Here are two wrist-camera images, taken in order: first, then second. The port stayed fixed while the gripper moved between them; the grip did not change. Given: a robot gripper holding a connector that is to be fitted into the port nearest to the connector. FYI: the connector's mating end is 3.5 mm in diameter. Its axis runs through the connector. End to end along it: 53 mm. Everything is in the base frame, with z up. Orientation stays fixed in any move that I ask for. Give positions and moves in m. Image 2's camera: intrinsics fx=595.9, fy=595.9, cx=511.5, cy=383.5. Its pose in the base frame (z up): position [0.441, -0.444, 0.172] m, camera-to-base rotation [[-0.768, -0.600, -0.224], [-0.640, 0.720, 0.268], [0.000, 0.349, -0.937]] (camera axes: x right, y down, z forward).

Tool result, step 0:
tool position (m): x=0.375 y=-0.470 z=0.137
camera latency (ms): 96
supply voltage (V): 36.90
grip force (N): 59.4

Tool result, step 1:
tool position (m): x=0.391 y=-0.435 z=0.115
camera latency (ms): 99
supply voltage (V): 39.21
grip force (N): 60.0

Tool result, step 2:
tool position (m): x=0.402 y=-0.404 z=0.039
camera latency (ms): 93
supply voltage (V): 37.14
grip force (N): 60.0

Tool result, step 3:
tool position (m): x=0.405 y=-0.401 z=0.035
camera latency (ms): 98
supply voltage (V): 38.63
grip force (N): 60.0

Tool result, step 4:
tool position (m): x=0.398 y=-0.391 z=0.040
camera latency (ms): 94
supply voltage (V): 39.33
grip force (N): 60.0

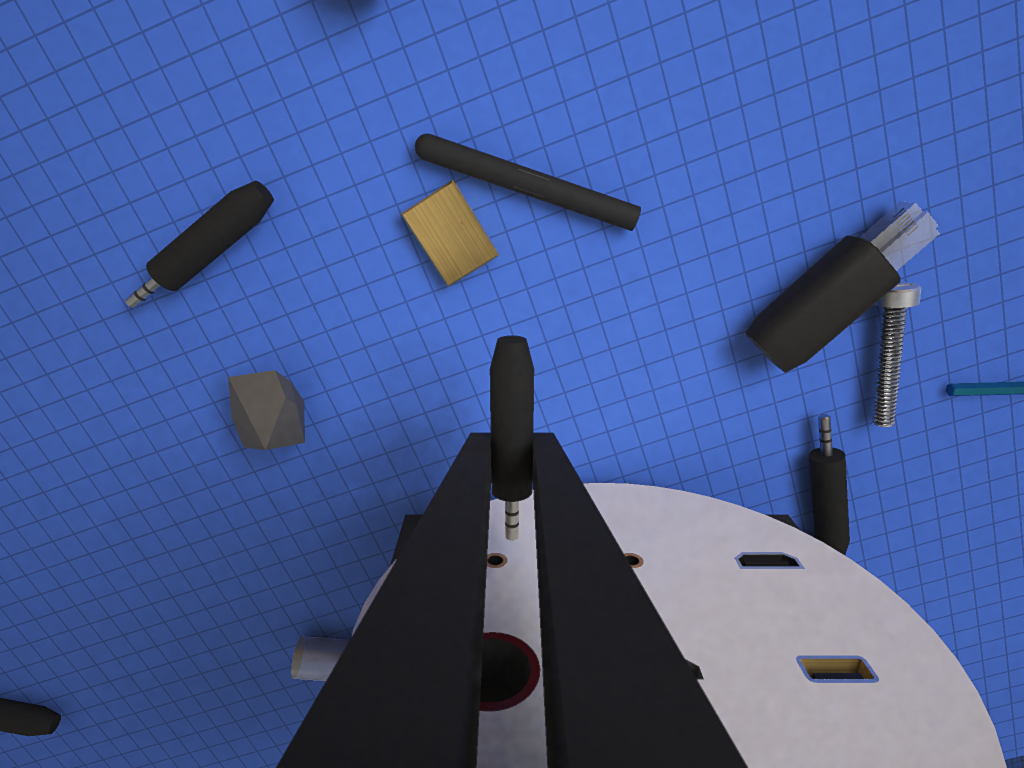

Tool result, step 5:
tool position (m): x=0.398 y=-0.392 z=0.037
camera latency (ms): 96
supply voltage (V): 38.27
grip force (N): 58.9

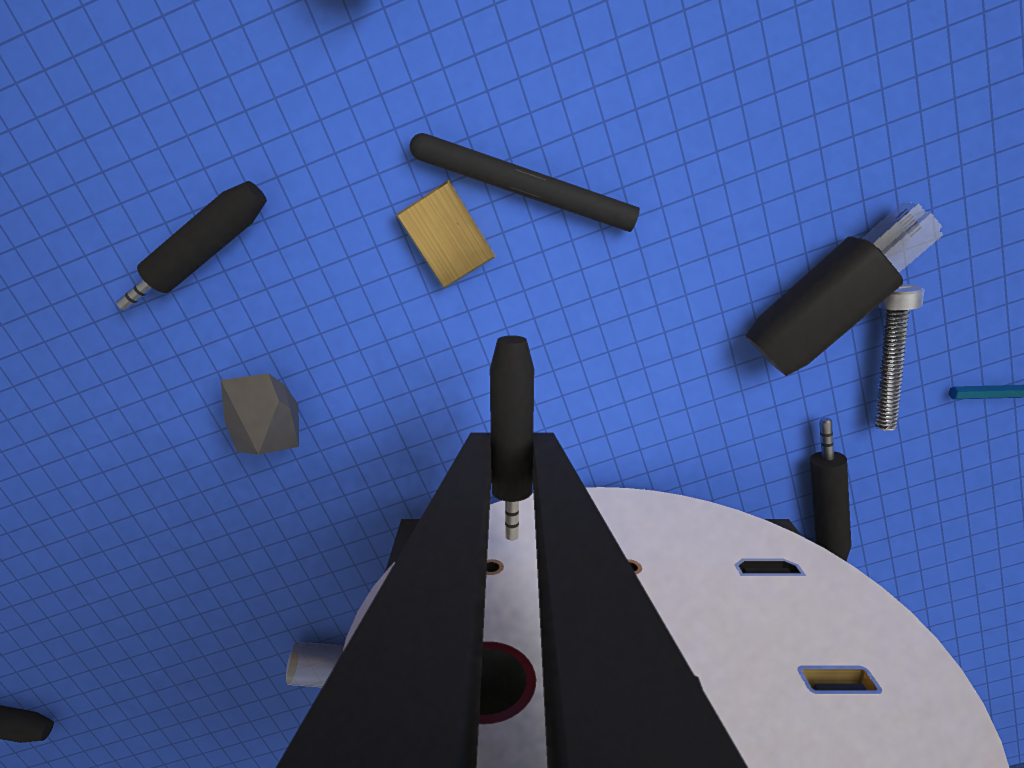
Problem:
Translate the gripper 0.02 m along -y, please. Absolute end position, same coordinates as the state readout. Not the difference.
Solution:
x=0.398 y=-0.412 z=0.037
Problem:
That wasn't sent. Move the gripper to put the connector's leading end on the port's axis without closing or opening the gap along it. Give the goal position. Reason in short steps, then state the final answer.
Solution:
Now at x=0.398 y=-0.392 z=0.037
Move by x=0.004 y=0.003 z=0.005
x: 0.398 + 0.004 = 0.402
y: -0.392 + 0.003 = -0.389
z: 0.037 + 0.005 = 0.042
So: x=0.402 y=-0.389 z=0.042
